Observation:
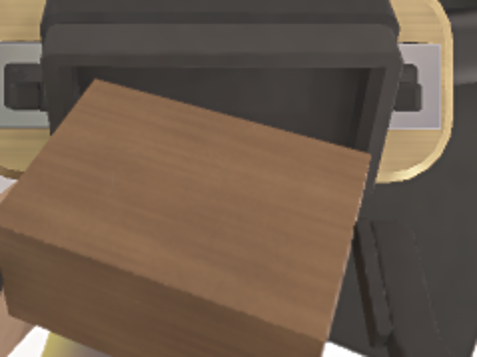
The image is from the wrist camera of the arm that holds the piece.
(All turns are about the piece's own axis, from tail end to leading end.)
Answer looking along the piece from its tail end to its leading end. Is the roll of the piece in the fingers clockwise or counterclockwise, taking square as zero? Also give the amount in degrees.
Clockwise, 0.2°
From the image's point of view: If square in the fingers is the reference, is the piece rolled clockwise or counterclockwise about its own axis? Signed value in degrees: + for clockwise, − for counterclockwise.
0.2
